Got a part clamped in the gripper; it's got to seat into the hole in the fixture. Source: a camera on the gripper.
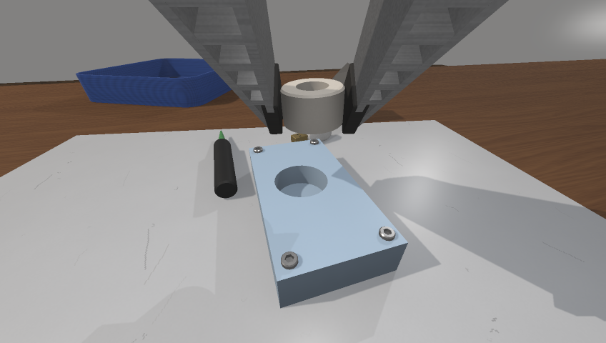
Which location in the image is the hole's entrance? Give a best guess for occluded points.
(301, 179)
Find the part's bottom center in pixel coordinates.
(312, 120)
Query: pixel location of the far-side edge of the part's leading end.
(312, 110)
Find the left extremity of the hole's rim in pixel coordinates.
(274, 179)
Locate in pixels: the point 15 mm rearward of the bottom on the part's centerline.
(312, 86)
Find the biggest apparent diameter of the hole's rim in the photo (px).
53 px
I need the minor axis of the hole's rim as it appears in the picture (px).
31 px
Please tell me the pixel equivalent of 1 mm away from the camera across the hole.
1.1
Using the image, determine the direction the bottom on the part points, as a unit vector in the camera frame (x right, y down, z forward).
[0.05, 0.80, 0.60]
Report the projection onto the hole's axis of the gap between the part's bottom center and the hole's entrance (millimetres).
30.9 mm
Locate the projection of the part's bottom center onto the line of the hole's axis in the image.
(300, 123)
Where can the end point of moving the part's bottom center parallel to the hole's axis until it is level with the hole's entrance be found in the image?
(311, 176)
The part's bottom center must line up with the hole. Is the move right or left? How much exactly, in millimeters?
left, 5.4 mm
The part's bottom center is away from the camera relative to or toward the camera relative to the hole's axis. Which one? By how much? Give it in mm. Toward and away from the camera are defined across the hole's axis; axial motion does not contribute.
away, 3.2 mm
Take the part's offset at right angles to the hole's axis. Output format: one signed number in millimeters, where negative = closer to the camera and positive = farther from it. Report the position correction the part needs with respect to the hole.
-3.2
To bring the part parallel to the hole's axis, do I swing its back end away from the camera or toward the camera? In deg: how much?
away, 3°
